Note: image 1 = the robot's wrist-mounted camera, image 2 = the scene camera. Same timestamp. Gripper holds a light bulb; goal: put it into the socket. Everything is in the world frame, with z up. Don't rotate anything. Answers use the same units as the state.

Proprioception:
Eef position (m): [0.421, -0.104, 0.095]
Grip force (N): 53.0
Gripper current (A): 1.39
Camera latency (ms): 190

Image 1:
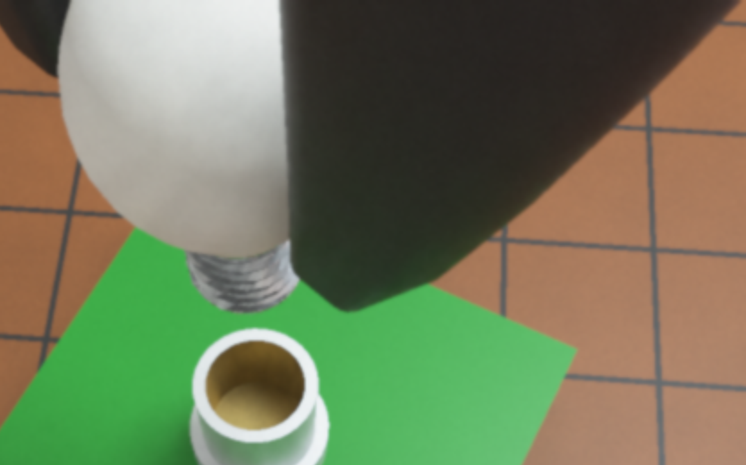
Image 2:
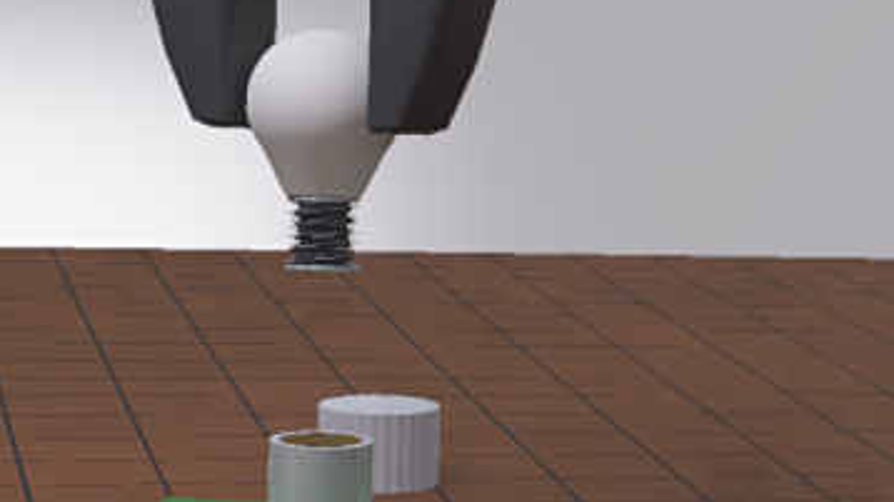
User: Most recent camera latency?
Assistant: 190 ms
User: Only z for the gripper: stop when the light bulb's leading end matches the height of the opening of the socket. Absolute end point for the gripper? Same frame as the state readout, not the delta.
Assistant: [0.421, -0.104, 0.063]
